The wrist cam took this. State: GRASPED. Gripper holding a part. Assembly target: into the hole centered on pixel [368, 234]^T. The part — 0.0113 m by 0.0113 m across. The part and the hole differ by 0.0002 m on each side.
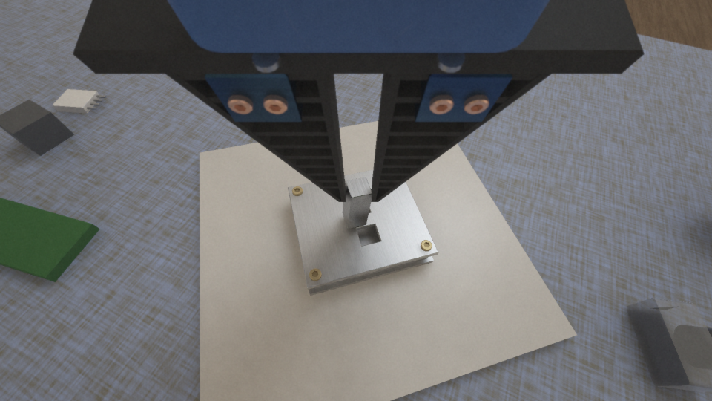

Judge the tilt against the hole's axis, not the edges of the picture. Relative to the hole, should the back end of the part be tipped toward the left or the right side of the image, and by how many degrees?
Toward the left side, 3 degrees

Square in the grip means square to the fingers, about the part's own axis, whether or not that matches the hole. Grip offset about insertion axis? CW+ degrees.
-17°

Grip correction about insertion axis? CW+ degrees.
+17°

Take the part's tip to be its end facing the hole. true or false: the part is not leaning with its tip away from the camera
true

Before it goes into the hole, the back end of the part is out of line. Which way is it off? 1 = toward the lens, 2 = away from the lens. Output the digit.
2

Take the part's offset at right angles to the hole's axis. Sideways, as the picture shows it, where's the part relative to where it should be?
Too far left

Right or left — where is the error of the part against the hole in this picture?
Left

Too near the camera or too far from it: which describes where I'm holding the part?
Too far from it.

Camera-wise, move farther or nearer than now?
Nearer
